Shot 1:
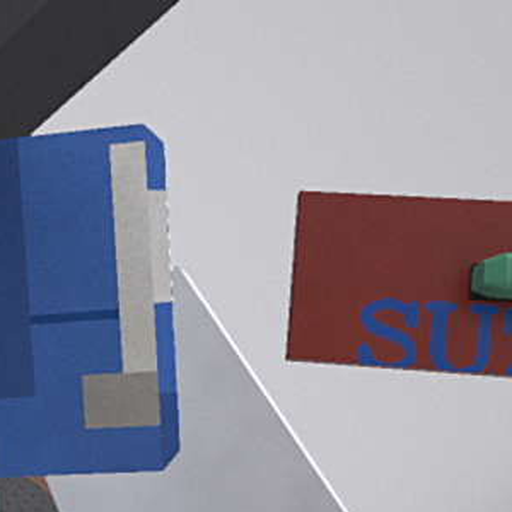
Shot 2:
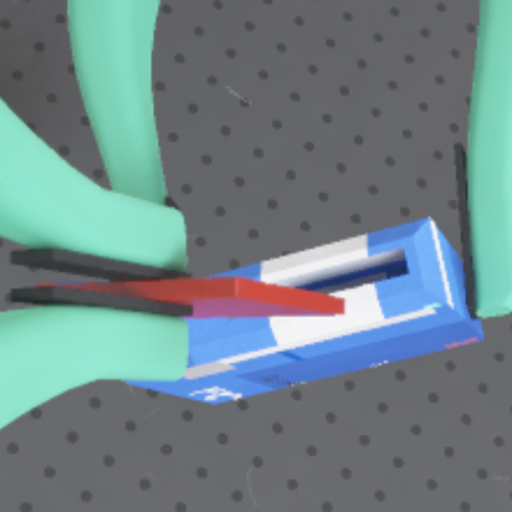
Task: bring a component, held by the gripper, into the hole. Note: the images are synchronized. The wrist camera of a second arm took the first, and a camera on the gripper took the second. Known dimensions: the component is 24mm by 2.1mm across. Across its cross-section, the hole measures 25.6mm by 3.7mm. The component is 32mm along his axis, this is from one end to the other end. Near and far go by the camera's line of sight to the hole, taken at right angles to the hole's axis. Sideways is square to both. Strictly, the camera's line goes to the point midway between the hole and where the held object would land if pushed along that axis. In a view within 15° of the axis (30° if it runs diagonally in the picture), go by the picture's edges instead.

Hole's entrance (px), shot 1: [169, 250]
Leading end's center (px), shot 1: [292, 275]
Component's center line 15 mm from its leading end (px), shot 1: [404, 282]
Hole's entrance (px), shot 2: [314, 284]
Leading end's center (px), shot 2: [254, 309]
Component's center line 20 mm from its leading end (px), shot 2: [182, 298]
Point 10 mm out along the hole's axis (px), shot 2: [296, 272]
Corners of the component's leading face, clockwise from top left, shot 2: [168, 302], [345, 298], [345, 315], [168, 319]
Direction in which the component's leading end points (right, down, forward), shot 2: [0.44, 0.00, 0.90]
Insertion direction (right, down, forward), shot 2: [0.32, 0.07, 0.94]
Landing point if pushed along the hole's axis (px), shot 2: [287, 325]
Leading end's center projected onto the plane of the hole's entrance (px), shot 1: [172, 284]
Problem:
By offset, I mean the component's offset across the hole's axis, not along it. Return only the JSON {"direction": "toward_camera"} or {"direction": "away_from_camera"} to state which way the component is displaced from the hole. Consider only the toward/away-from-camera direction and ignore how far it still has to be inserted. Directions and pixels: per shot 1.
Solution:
{"direction": "away_from_camera"}
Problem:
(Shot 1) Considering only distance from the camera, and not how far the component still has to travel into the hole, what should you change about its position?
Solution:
Move it closer to the camera
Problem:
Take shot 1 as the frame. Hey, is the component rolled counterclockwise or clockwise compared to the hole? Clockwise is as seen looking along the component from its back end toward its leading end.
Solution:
Clockwise
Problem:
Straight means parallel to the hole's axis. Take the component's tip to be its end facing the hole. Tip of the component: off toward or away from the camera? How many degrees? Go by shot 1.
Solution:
Toward, 2°
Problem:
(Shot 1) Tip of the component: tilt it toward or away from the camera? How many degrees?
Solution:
Away, 2°
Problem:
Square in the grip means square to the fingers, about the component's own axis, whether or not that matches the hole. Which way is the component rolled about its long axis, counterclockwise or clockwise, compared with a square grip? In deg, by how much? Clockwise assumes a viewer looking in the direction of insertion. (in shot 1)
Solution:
2 deg clockwise
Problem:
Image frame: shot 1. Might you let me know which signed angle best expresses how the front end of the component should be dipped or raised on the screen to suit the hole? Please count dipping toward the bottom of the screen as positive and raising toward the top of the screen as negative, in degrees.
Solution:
+8°
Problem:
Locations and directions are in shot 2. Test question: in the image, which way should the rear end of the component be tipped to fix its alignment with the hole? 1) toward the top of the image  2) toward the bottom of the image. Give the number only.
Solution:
1
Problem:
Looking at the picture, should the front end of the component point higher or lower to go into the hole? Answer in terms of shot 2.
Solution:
lower
